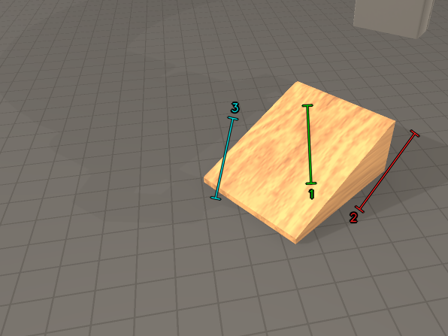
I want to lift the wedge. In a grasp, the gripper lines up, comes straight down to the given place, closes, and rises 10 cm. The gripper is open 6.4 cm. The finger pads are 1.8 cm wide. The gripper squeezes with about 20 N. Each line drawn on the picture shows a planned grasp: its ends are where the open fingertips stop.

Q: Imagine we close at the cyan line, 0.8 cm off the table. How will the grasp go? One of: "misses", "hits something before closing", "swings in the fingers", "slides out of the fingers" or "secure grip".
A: slides out of the fingers
